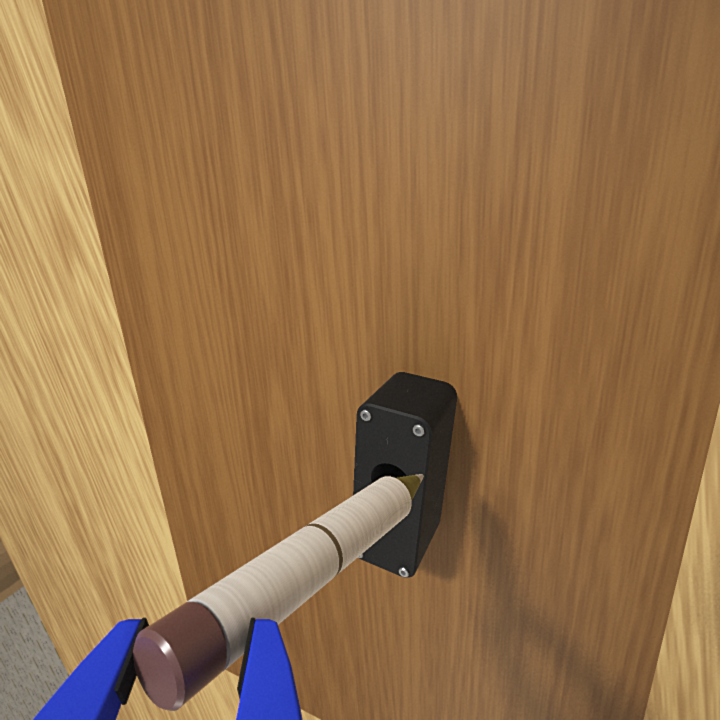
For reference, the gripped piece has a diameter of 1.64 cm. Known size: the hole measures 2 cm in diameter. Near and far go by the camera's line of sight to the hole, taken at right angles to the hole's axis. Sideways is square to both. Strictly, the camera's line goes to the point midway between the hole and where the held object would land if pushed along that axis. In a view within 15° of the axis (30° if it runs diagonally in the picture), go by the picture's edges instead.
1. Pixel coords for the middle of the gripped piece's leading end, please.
[421, 475]
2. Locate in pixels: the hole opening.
[390, 482]
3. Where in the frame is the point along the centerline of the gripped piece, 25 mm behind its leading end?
[392, 497]
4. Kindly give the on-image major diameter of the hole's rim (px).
44
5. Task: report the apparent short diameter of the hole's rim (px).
32
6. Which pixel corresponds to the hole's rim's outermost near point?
[399, 468]
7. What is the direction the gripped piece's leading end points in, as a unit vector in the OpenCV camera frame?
[0.54, -0.11, 0.83]
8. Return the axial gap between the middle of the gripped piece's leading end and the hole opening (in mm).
10.4
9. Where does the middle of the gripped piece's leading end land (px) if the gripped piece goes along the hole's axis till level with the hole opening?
[430, 462]
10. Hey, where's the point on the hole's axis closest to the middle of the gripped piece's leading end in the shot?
[381, 495]
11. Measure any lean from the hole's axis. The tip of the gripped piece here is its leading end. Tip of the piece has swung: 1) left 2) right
2
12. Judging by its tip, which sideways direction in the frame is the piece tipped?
Right
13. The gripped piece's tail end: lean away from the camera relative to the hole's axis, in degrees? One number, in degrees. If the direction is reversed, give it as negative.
-8
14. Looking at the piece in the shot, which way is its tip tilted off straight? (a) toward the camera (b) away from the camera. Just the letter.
b
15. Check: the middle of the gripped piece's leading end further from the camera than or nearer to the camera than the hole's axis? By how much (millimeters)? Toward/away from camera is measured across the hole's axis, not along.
22.4 mm nearer
